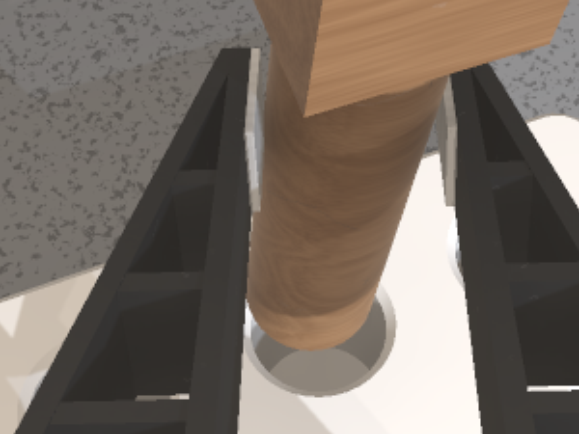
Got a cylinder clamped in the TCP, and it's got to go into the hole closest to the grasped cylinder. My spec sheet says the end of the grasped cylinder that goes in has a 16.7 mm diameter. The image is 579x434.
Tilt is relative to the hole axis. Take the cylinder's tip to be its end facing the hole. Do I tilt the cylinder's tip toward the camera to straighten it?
Yes.

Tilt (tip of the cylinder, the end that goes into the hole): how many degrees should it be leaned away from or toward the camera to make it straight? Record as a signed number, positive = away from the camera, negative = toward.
-6.7°

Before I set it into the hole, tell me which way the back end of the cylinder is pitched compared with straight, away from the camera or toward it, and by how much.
Toward the camera by 6.7°

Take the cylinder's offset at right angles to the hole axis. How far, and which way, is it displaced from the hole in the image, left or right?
1 mm left

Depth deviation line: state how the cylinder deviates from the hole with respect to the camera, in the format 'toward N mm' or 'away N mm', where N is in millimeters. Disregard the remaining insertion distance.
toward 1 mm

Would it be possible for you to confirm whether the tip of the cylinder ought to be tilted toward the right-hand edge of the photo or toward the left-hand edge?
It ought to be tilted toward the right-hand edge.

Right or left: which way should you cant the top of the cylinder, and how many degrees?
Left, 5.4 degrees
